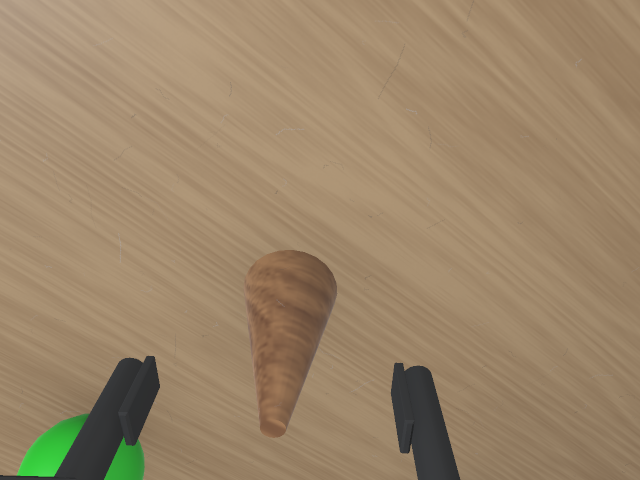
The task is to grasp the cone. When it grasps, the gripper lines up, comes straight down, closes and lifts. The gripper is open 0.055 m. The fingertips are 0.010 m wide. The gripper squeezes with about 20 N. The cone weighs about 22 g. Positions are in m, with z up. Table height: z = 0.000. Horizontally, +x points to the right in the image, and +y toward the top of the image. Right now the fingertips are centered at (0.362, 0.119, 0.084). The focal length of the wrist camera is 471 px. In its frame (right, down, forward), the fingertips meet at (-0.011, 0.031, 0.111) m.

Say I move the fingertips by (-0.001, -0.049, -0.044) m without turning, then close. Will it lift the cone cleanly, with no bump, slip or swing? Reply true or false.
false

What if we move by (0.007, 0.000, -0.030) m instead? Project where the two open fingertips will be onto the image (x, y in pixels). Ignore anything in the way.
(215, 297) and (404, 302)
